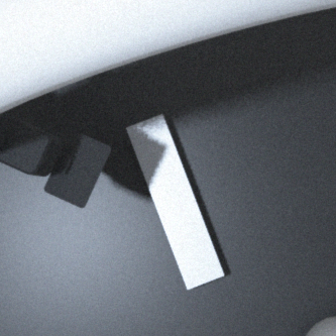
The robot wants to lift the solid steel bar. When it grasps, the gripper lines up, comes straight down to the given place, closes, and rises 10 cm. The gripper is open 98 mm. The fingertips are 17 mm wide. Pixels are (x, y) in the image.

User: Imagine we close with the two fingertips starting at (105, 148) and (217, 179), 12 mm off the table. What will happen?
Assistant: It swings in the fingers, since they grip too far from its center of mass.
